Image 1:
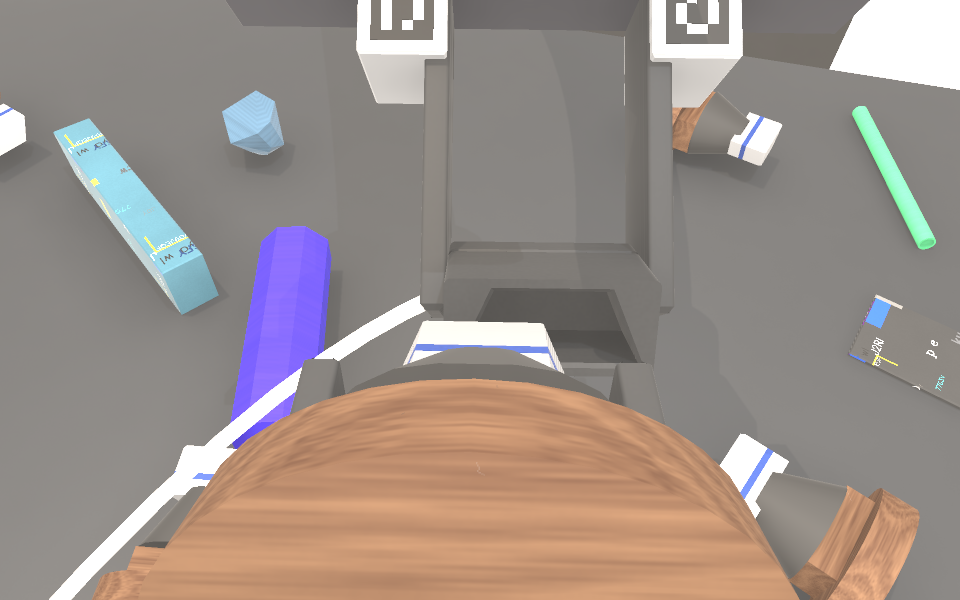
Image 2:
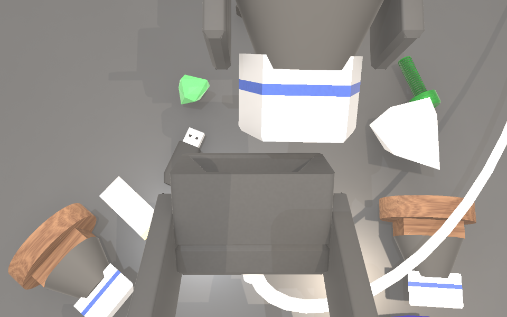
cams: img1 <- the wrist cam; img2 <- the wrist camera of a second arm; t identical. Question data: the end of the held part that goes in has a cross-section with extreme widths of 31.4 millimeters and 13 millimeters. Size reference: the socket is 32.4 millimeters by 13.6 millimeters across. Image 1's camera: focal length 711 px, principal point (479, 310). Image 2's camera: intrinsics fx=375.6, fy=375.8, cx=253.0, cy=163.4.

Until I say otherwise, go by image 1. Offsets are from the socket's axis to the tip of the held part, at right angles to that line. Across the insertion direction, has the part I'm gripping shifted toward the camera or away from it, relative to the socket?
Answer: It has shifted away from the camera.
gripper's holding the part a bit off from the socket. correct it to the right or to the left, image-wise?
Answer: to the right
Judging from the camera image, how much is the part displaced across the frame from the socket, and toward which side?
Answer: 12.3 mm toward the left
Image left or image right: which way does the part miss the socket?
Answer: Image left
